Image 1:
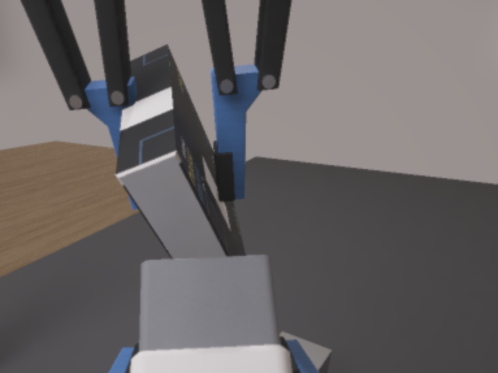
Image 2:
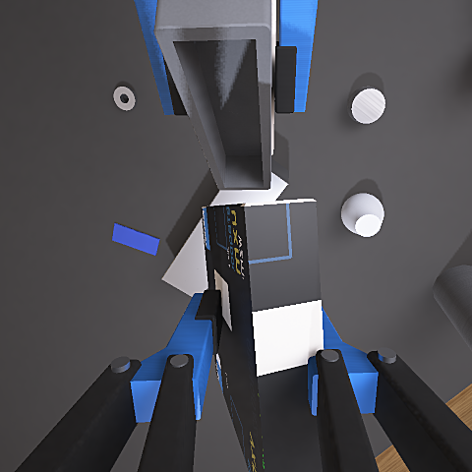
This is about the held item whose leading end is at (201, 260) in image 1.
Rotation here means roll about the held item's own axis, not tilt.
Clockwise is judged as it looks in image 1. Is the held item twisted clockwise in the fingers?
no

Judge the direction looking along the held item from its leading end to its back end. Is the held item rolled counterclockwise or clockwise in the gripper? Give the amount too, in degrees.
16.0° counterclockwise

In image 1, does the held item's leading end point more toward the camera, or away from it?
toward

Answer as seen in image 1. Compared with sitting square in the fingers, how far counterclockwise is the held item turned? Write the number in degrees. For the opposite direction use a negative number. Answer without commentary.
+16.0
